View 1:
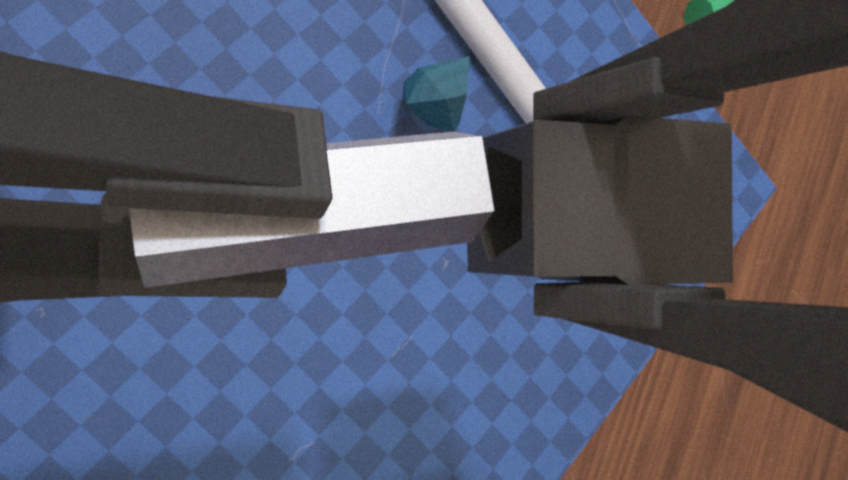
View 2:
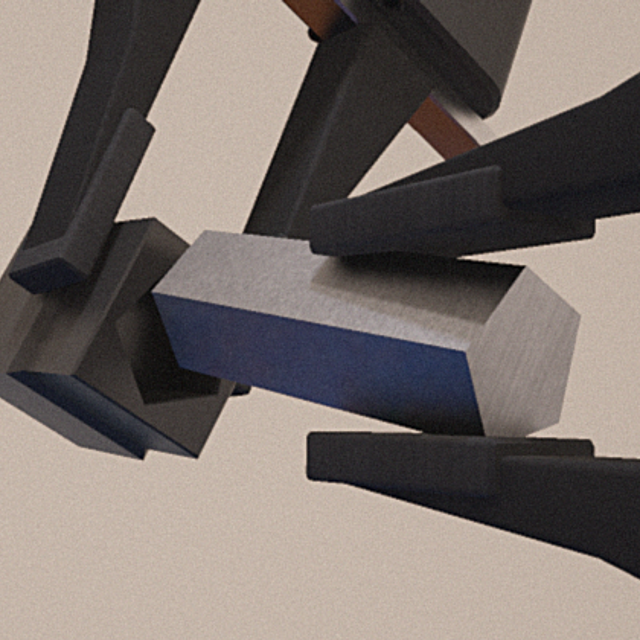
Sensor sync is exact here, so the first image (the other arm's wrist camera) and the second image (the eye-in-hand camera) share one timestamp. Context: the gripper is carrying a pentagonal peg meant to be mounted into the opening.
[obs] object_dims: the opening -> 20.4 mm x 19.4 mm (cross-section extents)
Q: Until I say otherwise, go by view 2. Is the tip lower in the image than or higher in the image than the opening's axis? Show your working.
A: Tip at (209, 301), opening at (178, 340)
Gap along the axis ≈ 7.5 mm
Pushed straight in, it lands at (179, 301)
Its miss has a component of 38.5 px up in the image
Scale that way ≈ 7.03 px/mm
Offset = 38.5 / 7.03 = 5.5 mm
Final answer: higher
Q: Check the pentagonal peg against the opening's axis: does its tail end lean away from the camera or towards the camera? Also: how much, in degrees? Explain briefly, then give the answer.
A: Tip at (209, 301)
50 mm back along its center line: (514, 359)
If it were straight, that would be at (493, 298)
The difference has a component of 27.4 px away from the camera
At about 6.76 px/mm, that's 27.4 / 6.76 = 4.1 mm
Its tail end leans asin(4.1 / 50) = 5° that way, so its tip points towards the camera
Final answer: 5° away
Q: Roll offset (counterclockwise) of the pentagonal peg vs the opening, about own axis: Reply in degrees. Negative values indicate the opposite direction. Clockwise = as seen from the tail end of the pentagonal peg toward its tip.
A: 6
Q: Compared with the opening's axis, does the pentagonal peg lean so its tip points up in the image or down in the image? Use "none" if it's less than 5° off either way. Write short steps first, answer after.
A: Tip at (209, 301)
50 mm back along its center line: (514, 359)
If it were straight, that would be at (493, 298)
The difference has a component of 60.5 px down in the image
At about 9.9 px/mm, that's 60.5 / 9.9 = 6.1 mm
Its tail end leans asin(6.1 / 50) = 7° that way, so its tip points up in the image
Final answer: up
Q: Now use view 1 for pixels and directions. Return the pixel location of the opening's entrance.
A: (497, 203)
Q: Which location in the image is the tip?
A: (469, 183)
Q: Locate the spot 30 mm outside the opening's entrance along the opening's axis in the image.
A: (327, 198)
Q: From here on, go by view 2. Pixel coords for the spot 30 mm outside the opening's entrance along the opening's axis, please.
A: (314, 346)
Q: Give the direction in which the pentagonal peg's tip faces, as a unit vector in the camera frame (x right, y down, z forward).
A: [-0.60, -0.16, 0.78]
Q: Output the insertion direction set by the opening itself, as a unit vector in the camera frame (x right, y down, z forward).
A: [-0.54, -0.04, 0.84]
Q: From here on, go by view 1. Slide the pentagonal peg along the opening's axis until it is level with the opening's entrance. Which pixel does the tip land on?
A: (510, 184)
